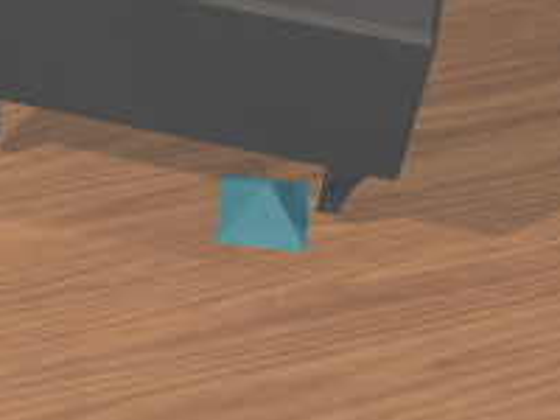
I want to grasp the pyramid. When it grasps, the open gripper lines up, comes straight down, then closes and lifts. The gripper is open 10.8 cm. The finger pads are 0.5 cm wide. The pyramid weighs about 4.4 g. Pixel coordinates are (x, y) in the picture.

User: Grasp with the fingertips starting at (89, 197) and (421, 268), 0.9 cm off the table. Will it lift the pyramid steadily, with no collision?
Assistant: No
